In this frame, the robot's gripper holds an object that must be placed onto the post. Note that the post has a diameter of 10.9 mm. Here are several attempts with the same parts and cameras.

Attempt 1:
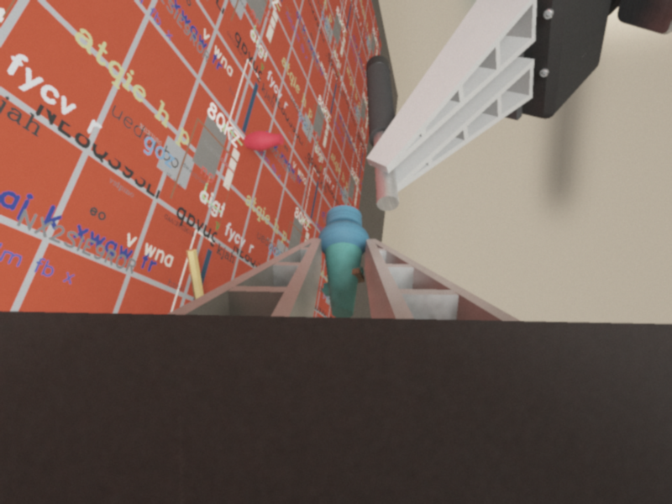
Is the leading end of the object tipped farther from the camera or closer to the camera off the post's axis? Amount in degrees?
0°
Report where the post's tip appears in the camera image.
[387, 203]
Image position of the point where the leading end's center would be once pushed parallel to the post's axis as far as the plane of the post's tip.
[344, 205]

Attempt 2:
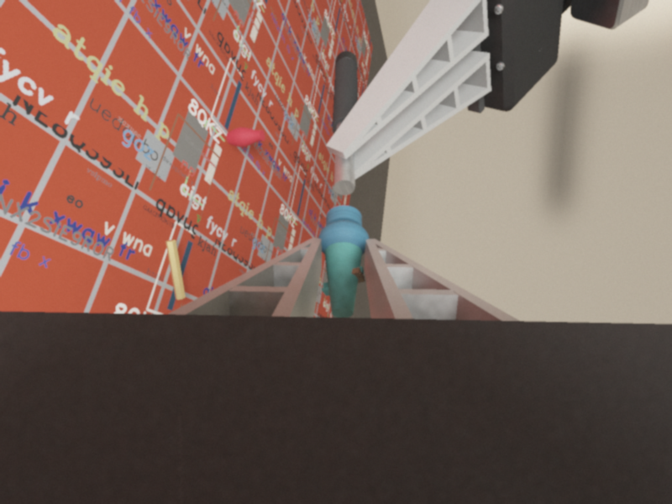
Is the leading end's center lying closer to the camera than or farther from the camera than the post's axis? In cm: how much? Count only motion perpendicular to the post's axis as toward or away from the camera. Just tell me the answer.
0.00 cm
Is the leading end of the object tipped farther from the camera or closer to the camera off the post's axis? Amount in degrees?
0°
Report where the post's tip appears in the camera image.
[344, 187]
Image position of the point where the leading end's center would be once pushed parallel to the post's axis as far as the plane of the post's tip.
[344, 187]

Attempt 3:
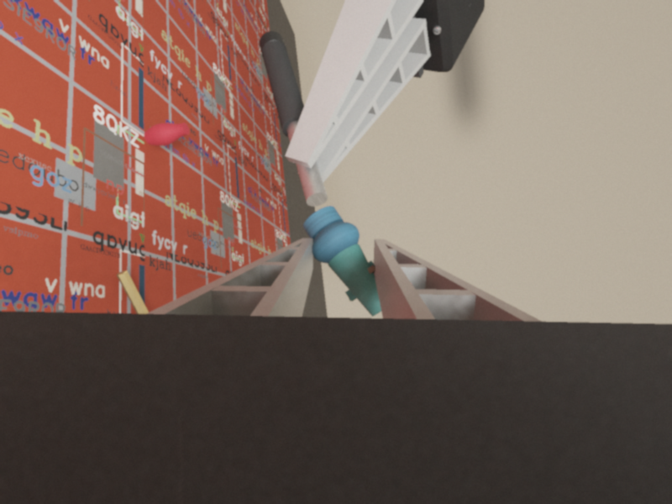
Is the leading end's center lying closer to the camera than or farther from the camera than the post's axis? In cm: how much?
Closer, 0.49 cm
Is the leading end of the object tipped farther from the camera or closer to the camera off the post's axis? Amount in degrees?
Closer, 12°
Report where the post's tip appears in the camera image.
[317, 199]
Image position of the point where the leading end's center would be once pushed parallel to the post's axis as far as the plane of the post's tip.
[312, 195]
